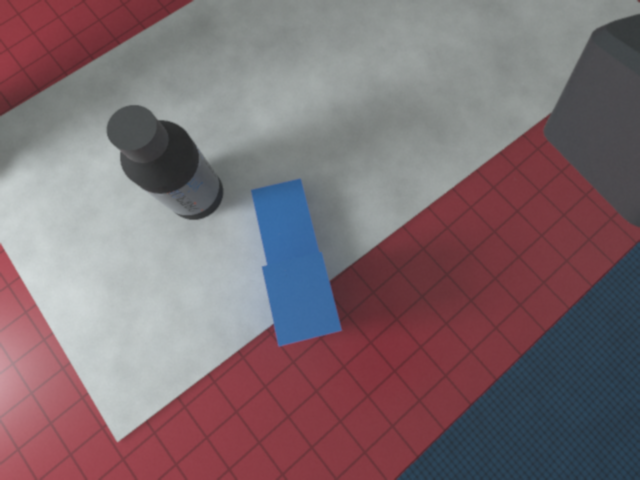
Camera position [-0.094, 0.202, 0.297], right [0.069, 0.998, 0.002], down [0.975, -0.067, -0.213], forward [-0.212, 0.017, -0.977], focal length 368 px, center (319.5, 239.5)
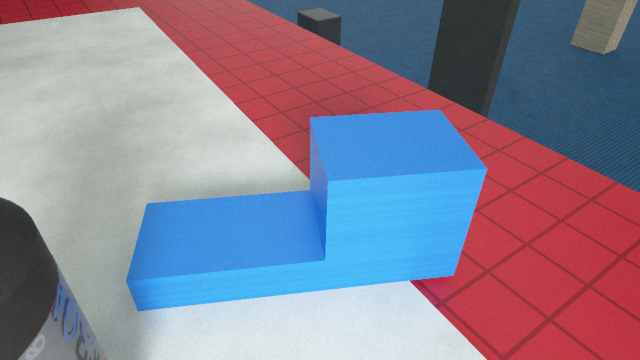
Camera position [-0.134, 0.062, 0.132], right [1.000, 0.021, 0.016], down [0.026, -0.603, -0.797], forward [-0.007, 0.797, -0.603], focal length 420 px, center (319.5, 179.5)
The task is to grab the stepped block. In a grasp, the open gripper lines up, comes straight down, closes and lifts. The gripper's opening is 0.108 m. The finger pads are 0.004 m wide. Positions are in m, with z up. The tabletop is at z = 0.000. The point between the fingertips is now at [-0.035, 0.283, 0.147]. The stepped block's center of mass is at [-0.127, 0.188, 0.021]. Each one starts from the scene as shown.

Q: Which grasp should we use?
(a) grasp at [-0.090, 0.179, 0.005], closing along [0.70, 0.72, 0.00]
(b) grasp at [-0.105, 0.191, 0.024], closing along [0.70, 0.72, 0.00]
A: (b)

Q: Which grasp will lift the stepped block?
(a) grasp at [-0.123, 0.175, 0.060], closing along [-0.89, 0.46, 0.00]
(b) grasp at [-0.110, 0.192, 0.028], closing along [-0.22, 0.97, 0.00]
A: (b)

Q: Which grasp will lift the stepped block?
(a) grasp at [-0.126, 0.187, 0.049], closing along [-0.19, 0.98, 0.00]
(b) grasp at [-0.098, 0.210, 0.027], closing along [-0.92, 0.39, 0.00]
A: (a)

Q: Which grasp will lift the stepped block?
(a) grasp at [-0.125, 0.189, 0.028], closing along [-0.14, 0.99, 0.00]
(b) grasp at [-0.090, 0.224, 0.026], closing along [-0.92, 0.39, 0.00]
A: (a)

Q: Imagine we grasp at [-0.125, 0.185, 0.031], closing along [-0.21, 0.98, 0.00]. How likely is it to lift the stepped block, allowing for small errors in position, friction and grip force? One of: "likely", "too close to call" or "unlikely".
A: likely
